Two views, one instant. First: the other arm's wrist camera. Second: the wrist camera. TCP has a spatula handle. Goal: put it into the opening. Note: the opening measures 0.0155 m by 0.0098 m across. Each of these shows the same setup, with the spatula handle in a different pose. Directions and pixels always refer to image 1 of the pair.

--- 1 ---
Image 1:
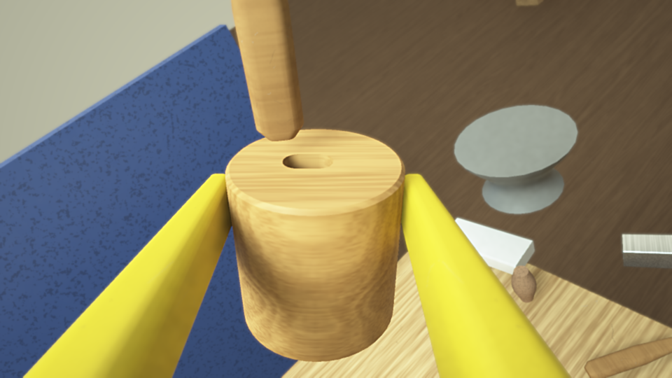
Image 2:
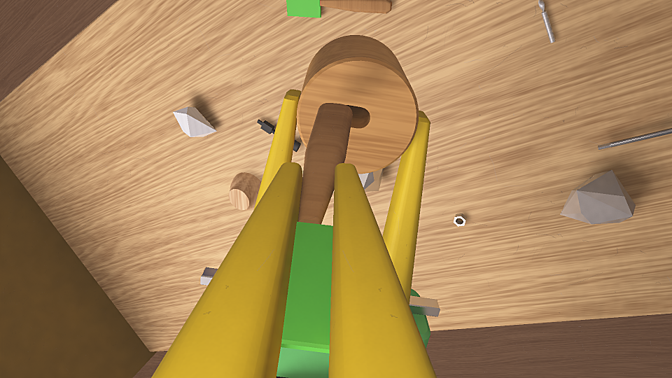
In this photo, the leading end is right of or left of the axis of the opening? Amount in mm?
7 mm left
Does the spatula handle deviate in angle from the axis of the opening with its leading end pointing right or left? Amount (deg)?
4.7° right
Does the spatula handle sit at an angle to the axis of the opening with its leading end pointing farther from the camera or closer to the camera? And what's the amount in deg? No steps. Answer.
7.8° farther
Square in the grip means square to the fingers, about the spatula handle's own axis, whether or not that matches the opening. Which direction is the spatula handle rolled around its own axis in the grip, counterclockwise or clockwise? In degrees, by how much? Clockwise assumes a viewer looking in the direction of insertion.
2.9° clockwise
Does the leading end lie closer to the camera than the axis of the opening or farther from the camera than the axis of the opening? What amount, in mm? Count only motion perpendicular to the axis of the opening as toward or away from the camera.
5 mm farther
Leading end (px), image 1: (282, 136)
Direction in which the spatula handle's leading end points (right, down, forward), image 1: [0.07, 0.78, 0.62]

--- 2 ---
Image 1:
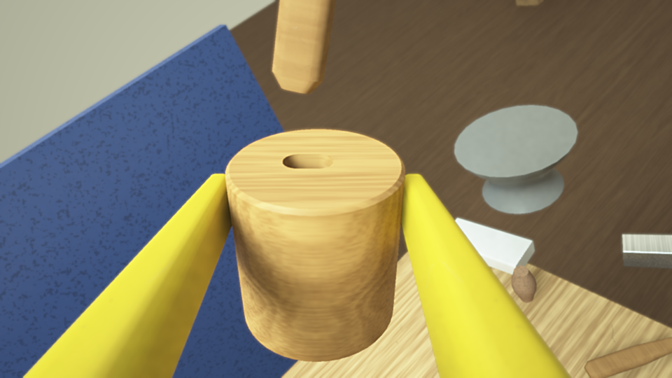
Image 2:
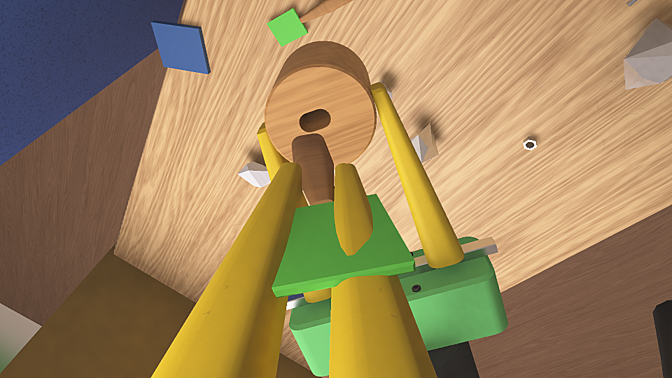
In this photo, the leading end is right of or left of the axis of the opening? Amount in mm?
3 mm left
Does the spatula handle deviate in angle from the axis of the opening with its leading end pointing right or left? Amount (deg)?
10.0° left
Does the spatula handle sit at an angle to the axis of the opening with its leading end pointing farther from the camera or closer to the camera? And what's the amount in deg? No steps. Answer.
5.0° closer
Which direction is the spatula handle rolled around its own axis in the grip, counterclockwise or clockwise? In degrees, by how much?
9.3° counterclockwise
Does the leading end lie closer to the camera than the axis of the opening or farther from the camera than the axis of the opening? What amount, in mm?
1 mm closer
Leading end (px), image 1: (296, 89)
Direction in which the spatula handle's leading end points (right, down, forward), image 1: [-0.17, 0.90, 0.41]

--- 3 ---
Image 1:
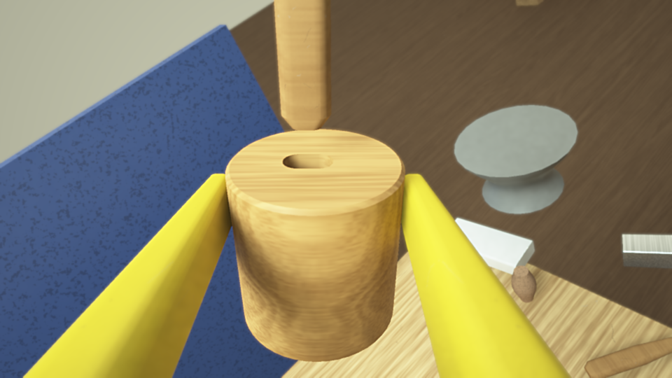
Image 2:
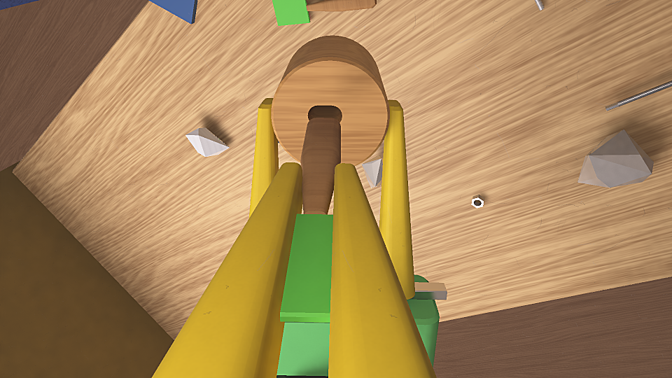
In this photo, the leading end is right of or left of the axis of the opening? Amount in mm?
0 mm
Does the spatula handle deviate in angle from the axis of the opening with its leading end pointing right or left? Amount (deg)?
0.0°
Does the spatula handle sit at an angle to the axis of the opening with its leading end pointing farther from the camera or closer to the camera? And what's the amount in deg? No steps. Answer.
0.0°
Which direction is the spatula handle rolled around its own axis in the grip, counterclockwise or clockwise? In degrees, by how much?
0.0°
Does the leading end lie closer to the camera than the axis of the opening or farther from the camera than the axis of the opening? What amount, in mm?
0 mm
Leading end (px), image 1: (306, 126)
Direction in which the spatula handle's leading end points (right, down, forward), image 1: [0.00, 0.86, 0.51]

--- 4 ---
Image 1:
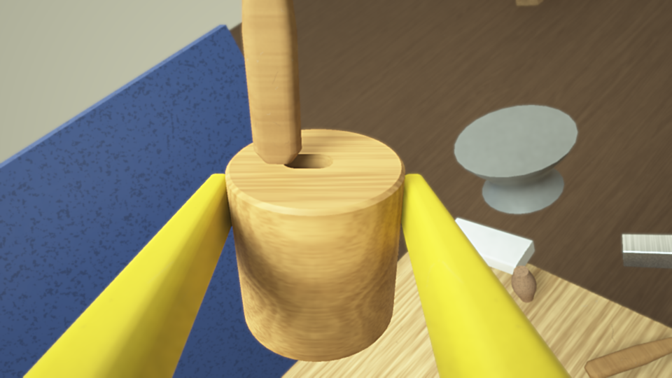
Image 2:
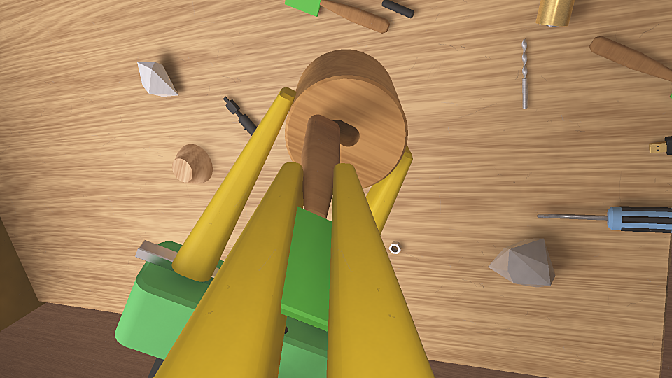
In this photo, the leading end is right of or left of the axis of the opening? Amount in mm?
9 mm left
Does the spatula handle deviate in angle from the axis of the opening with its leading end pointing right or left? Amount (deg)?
0.0°
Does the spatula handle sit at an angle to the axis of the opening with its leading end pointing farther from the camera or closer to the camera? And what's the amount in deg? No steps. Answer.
0.3° farther
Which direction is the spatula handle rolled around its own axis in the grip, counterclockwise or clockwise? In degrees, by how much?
26.4° clockwise
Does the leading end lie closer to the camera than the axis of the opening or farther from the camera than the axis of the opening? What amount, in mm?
1 mm farther
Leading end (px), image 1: (278, 160)
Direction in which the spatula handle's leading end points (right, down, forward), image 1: [0.00, 0.86, 0.51]

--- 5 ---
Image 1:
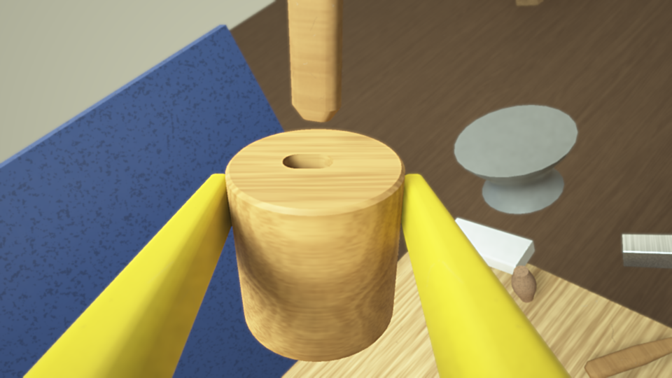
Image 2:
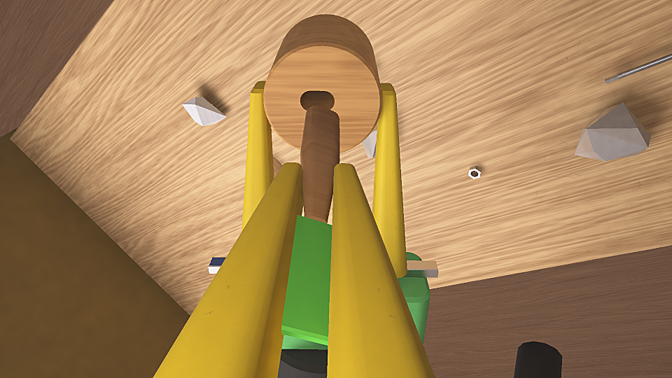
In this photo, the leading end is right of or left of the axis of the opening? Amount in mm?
3 mm right
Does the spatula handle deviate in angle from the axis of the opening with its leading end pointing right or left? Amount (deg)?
0.5° left
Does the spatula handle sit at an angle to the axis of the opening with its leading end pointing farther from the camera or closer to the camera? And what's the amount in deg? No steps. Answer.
0.3° farther
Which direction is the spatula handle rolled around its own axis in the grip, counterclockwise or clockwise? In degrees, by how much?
19.9° clockwise
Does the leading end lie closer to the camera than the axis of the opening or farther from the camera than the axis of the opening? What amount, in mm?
0 mm
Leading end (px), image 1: (316, 117)
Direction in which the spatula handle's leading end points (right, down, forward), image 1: [-0.01, 0.86, 0.51]

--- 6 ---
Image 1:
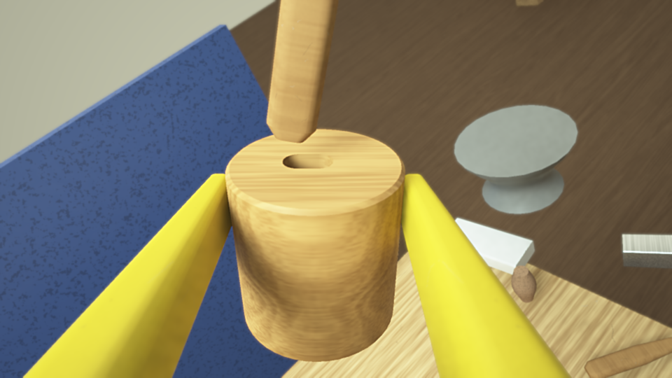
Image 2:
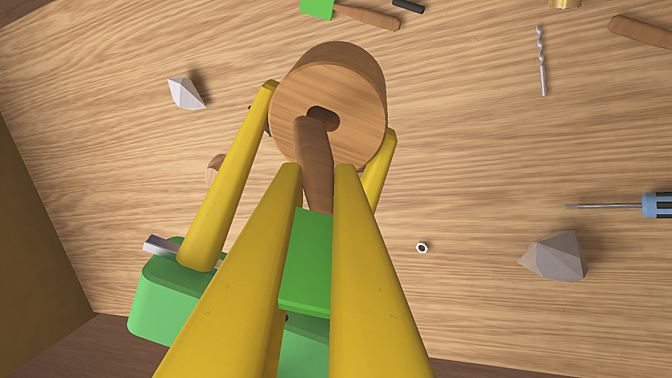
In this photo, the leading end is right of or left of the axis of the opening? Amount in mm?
5 mm left
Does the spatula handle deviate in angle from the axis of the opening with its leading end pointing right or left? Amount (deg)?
10.6° left
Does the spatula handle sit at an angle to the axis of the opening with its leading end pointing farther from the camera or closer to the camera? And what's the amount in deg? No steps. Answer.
1.7° closer
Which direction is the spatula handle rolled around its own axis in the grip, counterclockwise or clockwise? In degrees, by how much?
20.2° clockwise
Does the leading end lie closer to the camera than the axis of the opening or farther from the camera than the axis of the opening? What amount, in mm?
1 mm closer
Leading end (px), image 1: (289, 138)
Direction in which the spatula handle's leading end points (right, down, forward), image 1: [-0.18, 0.87, 0.46]
